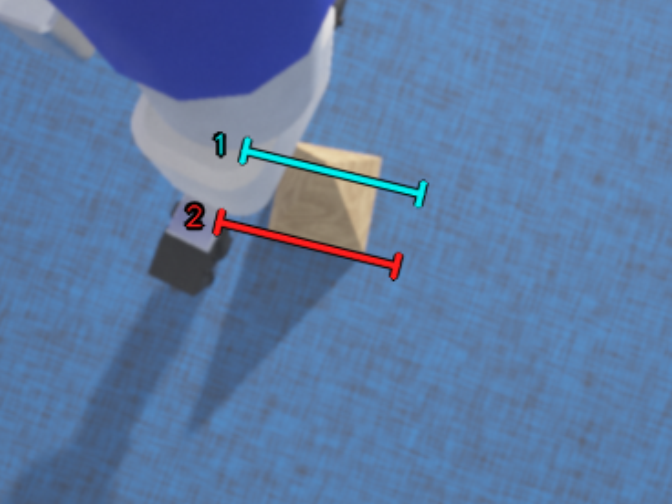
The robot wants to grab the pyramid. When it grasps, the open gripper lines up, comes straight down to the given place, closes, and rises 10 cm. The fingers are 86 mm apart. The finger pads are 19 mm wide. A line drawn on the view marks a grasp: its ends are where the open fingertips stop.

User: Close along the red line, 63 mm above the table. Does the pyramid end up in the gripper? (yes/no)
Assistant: no
